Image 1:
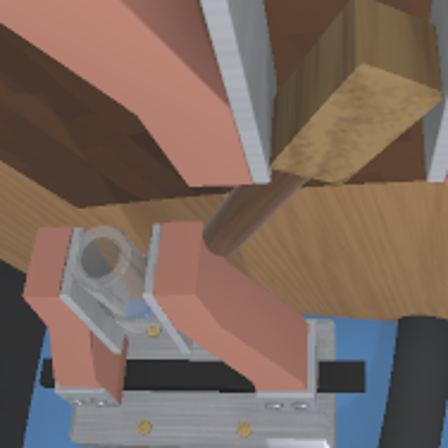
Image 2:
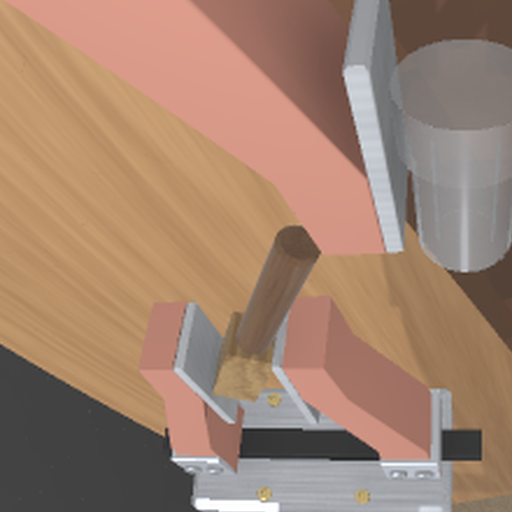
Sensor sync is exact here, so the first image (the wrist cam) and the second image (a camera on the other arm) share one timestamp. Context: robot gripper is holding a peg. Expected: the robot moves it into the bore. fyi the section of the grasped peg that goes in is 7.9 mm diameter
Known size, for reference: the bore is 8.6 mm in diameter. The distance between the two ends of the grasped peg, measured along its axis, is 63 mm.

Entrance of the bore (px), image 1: (98, 255)
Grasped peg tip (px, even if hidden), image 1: (221, 238)
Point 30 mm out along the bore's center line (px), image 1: (33, 190)
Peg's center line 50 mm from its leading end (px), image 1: (345, 100)
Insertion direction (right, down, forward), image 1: [0.00, 0.27, 0.96]
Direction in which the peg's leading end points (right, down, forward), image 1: [-0.48, 0.24, 0.84]
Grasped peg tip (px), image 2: (299, 242)
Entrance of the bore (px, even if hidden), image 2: (465, 234)
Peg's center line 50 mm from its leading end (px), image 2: (244, 359)
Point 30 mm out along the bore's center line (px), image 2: (465, 328)
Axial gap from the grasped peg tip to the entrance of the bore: 3.3 mm
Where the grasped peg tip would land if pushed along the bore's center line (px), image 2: (294, 230)
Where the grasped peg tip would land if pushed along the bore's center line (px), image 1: (224, 245)

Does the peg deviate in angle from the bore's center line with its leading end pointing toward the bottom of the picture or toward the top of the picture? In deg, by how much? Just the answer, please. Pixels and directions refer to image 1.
0°

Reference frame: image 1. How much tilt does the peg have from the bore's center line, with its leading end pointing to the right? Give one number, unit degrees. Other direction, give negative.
-29

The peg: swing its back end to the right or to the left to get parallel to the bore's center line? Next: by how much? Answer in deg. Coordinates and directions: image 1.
Left, 29°

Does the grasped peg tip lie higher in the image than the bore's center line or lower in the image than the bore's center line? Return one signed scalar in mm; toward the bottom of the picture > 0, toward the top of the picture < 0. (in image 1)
-1.7

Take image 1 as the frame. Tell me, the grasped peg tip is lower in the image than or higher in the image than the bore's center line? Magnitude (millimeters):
Higher, 1.7 mm

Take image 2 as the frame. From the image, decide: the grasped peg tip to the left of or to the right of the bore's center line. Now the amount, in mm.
Left, 25.4 mm

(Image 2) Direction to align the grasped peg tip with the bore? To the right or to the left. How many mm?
Right, 25.4 mm
